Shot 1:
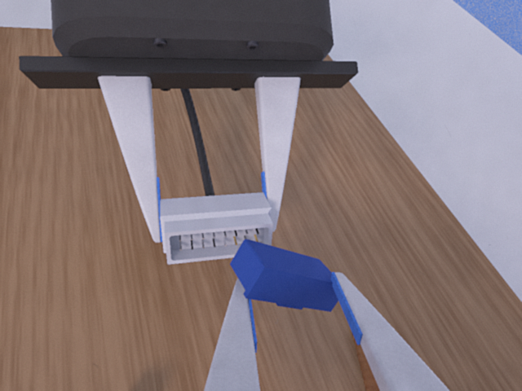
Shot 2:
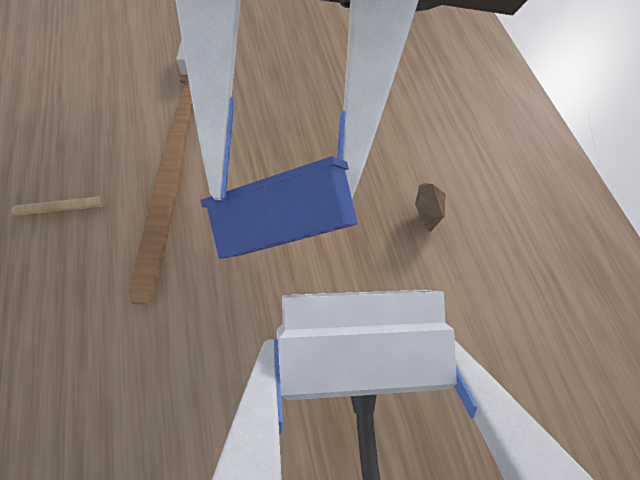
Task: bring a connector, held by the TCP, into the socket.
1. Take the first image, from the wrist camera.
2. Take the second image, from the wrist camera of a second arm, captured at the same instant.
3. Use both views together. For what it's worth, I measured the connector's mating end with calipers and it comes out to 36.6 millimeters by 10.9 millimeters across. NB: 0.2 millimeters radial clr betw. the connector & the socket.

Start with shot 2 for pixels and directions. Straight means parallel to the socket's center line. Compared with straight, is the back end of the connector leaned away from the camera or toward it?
Toward the camera
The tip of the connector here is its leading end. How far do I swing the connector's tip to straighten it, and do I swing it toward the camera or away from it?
2°, toward the camera
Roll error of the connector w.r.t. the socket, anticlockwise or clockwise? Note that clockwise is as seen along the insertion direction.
clockwise
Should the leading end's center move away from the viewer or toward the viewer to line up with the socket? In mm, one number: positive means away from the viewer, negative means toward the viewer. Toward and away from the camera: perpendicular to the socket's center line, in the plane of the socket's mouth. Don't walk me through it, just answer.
2.5
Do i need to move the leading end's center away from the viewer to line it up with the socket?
yes
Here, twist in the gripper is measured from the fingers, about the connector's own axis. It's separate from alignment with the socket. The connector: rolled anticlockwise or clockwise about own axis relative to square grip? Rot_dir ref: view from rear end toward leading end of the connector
clockwise
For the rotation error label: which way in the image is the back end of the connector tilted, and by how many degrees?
Left, 12°
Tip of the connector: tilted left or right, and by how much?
Right by 12°
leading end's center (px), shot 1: (277, 261)
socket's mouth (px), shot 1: (220, 243)
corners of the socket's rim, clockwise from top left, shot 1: (169, 236), (269, 227), (267, 250), (171, 260)
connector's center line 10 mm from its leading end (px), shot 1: (291, 279)
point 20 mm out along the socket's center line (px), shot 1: (228, 279)
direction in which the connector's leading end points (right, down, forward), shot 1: [-0.42, -0.45, 0.79]
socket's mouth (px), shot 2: (359, 293)
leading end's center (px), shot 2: (287, 242)
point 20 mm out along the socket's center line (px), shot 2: (356, 217)
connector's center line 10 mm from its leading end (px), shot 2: (278, 204)
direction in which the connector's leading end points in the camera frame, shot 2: [0.24, 0.97, -0.04]
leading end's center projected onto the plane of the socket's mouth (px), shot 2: (288, 296)
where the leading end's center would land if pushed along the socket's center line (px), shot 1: (268, 239)
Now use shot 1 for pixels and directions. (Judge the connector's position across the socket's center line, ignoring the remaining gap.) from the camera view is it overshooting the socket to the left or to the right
to the right
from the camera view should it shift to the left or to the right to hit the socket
to the left
